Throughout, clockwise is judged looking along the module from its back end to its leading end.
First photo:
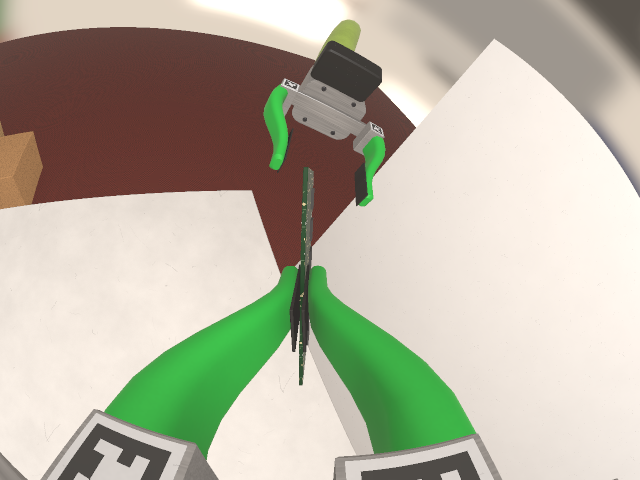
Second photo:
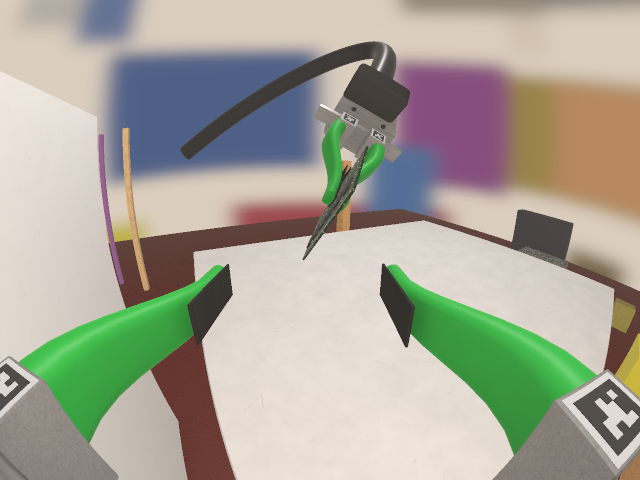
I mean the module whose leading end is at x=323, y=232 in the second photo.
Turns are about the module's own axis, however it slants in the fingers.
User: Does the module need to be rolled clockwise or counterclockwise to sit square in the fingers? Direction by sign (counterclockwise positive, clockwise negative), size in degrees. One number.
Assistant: 3

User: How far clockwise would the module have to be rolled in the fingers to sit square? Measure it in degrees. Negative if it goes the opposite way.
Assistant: -3

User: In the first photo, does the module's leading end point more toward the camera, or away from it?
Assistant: Away
